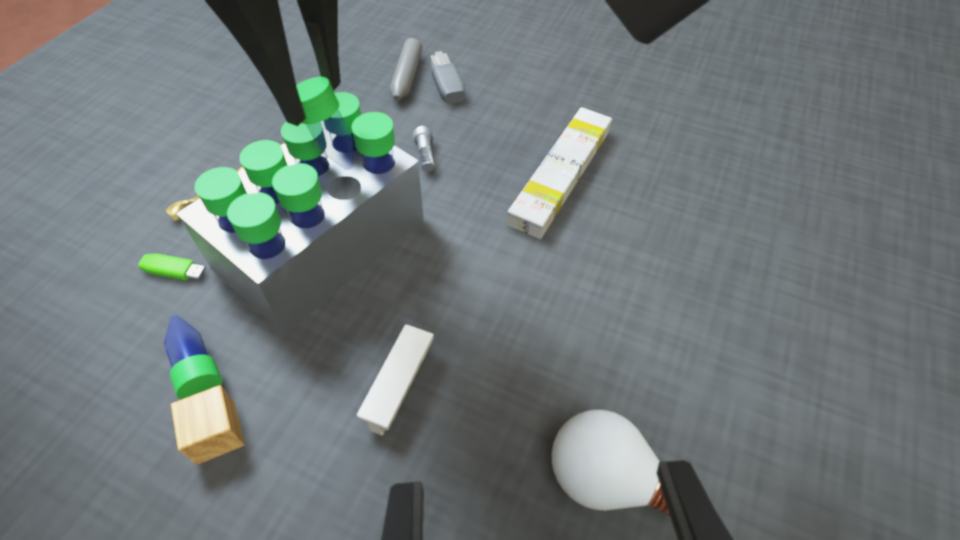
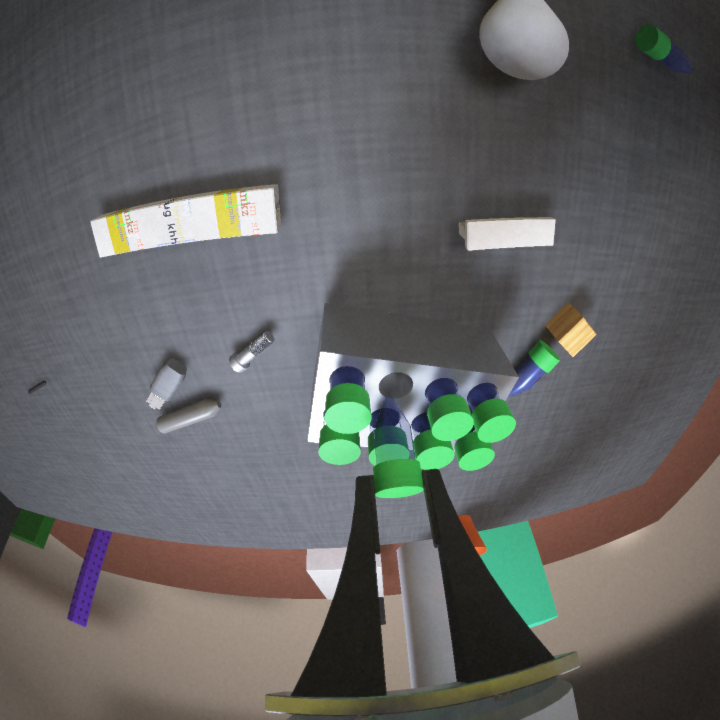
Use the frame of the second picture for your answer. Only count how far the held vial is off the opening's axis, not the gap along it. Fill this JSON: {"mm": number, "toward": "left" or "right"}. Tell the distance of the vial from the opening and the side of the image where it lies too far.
{"mm": 4, "toward": "left"}
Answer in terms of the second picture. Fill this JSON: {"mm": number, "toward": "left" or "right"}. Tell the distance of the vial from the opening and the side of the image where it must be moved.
{"mm": 4, "toward": "right"}
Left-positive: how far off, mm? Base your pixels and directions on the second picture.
4 mm
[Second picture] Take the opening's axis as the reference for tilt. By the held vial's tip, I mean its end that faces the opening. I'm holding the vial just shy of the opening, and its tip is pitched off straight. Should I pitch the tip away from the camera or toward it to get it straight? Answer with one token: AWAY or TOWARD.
AWAY
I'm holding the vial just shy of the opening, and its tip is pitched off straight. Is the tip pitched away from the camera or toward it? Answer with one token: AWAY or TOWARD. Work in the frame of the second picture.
TOWARD
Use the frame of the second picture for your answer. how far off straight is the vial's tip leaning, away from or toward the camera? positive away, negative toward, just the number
-17°
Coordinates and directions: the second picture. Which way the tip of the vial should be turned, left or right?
It should be turned to the left.
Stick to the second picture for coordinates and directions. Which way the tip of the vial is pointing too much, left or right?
It points too much to the right.
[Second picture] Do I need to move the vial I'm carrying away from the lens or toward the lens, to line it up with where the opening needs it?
I need to move it away from the lens.
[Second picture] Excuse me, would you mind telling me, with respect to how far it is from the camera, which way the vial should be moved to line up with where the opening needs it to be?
Farther from the camera
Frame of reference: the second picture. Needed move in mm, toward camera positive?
-2 mm
